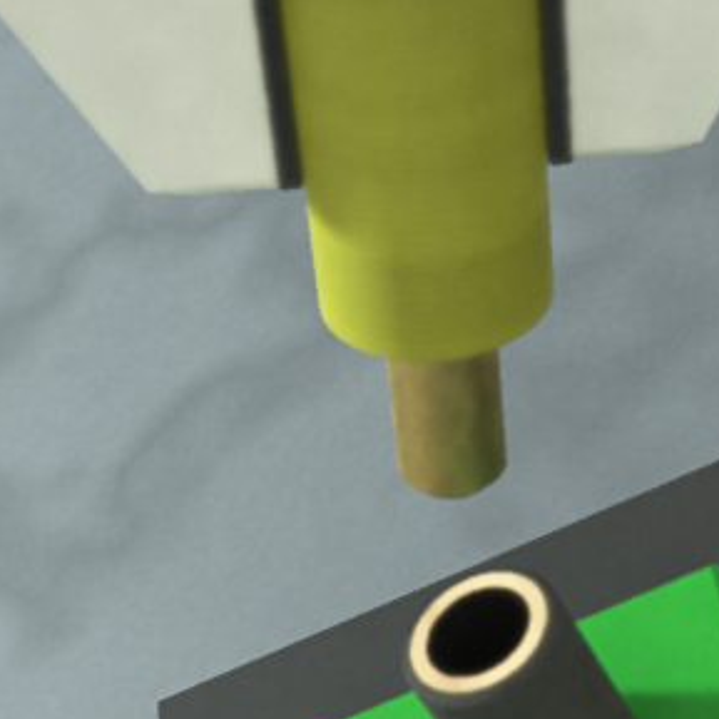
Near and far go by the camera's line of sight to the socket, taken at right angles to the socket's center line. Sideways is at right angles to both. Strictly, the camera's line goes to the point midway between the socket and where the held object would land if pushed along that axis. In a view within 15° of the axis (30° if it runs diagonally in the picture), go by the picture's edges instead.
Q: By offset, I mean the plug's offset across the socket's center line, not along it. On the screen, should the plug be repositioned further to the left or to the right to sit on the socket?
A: It should be repositioned further to the left.
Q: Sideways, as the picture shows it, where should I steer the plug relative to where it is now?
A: Further left
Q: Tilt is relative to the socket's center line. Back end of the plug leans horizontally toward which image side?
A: Right
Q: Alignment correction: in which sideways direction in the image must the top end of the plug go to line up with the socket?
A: Left
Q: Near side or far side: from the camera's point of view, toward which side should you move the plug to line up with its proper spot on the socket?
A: Near side
